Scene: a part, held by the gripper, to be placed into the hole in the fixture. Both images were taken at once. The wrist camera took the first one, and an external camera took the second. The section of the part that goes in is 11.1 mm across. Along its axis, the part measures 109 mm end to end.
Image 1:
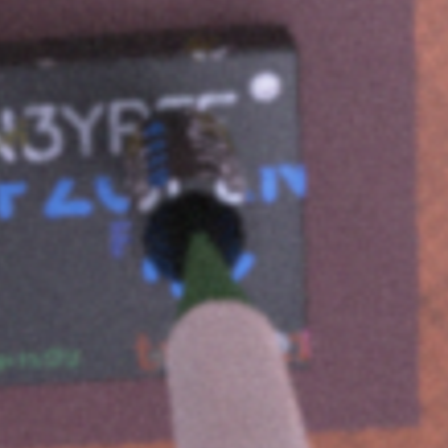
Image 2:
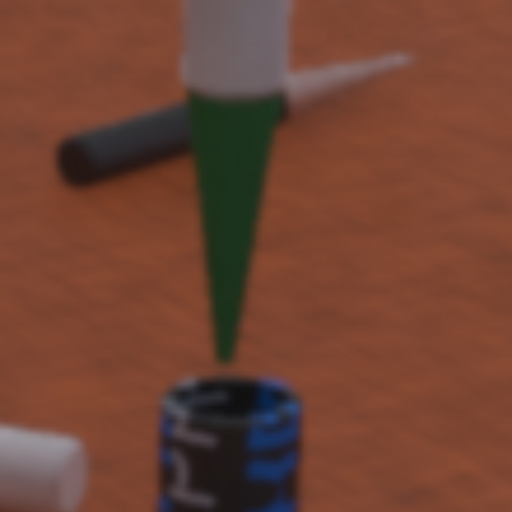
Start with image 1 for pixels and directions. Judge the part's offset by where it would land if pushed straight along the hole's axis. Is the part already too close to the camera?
Yes
